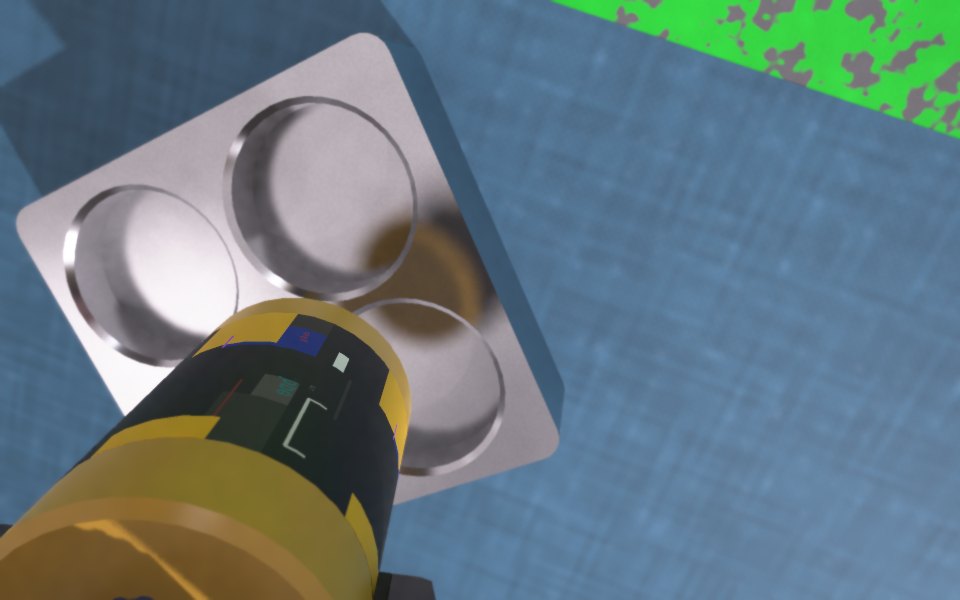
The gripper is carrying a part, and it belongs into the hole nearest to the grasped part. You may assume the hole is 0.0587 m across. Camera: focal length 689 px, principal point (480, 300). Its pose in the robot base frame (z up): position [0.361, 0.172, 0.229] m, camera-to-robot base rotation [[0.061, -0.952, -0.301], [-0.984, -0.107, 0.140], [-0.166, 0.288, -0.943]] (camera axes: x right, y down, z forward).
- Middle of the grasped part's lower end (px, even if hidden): (303, 397)
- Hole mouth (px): (409, 390)
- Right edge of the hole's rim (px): (498, 397)
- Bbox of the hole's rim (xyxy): [323, 304, 498, 470]
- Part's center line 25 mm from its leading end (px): (277, 446)
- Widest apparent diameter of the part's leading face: 203 px
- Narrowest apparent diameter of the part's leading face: 178 px
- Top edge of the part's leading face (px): (295, 302)
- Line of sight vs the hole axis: 28.8°
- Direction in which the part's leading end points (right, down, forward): [0.00, -0.31, 0.95]
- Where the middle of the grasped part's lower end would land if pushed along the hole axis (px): (357, 342)
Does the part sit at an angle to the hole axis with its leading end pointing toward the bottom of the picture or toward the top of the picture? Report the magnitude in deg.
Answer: 1.3° up
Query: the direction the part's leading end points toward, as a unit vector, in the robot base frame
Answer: [0.01, 0.17, -0.99]
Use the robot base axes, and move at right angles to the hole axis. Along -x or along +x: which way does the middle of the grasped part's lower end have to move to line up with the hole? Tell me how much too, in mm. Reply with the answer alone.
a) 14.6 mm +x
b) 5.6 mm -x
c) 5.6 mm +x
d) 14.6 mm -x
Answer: d
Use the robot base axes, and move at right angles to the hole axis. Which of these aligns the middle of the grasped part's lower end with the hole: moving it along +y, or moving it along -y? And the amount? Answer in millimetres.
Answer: 17.7 mm -y
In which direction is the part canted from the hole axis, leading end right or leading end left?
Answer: Left
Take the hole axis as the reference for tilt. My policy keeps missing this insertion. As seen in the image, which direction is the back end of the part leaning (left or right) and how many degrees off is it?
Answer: Right, 9.6 degrees
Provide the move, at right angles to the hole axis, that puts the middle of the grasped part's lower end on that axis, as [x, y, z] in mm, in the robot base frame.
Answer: [-14.6, -17.7, 0.0]
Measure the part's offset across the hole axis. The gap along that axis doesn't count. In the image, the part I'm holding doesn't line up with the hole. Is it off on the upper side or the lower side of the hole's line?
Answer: upper
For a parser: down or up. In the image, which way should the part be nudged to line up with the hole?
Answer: down
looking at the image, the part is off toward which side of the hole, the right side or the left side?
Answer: the left side
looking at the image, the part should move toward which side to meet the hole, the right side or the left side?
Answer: the right side
